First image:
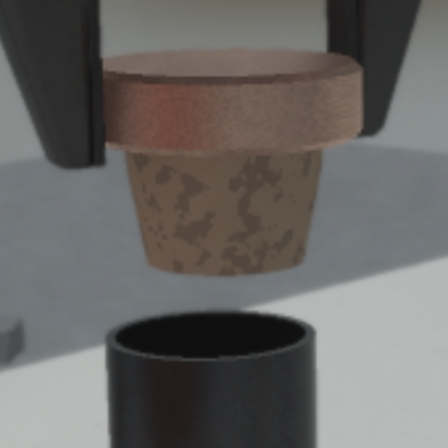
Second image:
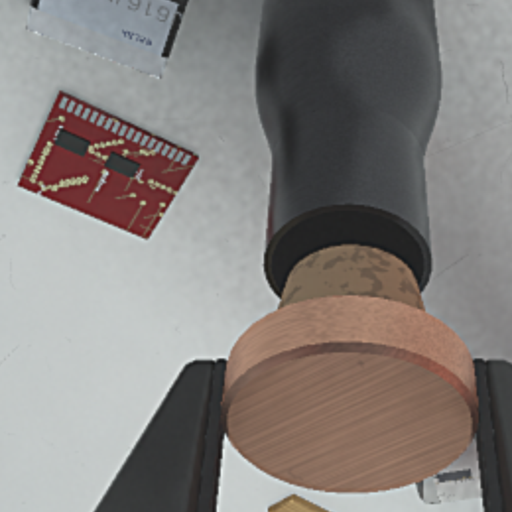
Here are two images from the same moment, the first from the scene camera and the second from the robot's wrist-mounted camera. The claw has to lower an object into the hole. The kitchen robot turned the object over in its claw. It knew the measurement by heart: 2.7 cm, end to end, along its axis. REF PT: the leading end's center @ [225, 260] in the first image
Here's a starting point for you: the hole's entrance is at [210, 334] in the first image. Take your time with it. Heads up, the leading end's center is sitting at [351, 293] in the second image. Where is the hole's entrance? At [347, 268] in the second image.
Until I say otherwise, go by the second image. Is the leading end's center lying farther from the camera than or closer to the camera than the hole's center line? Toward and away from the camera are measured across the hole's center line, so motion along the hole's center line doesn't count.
Closer

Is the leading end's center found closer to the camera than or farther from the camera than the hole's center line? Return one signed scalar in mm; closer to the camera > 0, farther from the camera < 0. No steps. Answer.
6.0

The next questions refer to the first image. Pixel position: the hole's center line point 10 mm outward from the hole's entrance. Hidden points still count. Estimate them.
[208, 263]

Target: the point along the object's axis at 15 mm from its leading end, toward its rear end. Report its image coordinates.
[223, 150]

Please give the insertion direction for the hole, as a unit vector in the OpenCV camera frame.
[0.03, 0.97, 0.24]

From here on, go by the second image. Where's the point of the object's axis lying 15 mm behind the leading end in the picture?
[350, 365]

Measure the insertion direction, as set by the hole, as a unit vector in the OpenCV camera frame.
[0.00, -0.77, 0.64]

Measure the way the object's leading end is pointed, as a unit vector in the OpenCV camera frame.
[0.01, -0.77, 0.64]

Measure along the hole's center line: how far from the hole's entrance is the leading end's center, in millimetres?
11.6 mm

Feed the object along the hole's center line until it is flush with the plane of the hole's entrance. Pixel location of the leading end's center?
[351, 243]

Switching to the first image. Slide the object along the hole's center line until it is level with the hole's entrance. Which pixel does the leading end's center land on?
[227, 343]

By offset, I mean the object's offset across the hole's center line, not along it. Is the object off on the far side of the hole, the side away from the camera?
No
